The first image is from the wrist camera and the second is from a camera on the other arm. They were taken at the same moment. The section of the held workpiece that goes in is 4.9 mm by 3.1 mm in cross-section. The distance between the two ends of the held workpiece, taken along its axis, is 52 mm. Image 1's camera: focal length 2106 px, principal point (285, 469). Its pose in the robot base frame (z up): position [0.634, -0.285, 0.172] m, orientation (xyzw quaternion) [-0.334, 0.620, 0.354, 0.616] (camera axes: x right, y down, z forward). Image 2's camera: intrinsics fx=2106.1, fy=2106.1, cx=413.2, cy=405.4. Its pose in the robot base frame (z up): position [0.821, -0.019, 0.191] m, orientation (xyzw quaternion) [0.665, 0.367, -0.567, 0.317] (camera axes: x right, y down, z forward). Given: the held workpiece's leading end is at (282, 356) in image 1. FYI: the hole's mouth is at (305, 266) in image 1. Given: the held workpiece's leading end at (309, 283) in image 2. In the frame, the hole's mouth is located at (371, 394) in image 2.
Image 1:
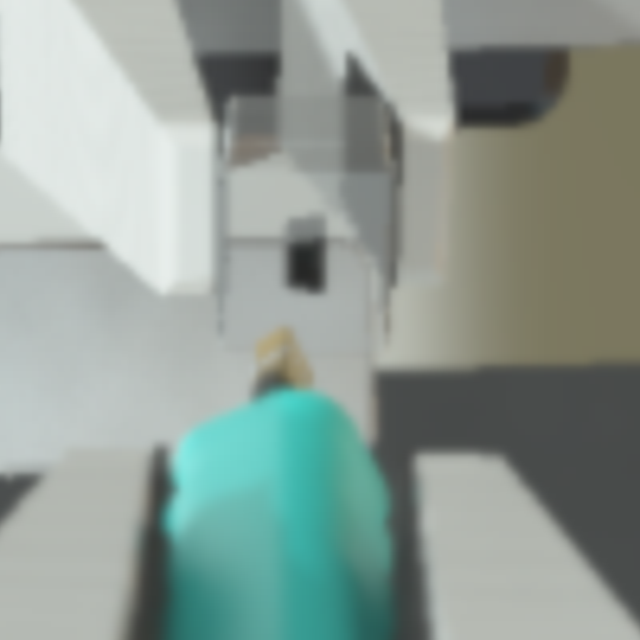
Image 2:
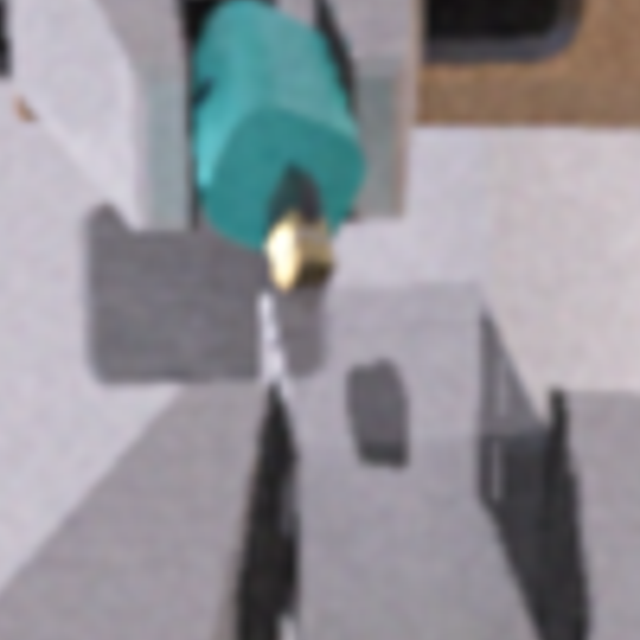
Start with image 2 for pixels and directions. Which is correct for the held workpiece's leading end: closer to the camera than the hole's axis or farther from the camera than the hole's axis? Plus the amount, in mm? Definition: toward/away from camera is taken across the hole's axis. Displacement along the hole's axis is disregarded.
0.7 mm farther
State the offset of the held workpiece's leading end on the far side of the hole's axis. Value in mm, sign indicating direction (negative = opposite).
0.7
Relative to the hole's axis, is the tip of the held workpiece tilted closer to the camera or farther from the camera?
Farther
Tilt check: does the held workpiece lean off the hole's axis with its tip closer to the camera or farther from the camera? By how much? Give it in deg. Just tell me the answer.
2° farther
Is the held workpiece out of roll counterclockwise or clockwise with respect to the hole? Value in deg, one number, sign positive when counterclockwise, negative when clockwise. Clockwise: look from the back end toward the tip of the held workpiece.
25
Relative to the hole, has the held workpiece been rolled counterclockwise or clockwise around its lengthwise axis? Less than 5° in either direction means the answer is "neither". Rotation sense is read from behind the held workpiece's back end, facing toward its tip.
Counterclockwise
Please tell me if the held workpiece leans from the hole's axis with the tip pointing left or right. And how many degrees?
1° left
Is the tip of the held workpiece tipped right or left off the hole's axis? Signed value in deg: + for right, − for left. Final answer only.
-1
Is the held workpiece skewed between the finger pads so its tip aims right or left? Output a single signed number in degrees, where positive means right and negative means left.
0
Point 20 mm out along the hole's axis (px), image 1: (305, 356)
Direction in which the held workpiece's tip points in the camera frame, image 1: [0.00, -0.47, 0.88]
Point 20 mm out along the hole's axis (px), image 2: (335, 282)
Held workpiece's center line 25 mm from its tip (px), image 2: (279, 164)
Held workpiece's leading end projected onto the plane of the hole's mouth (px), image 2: (345, 411)
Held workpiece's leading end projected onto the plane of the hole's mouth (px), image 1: (285, 252)
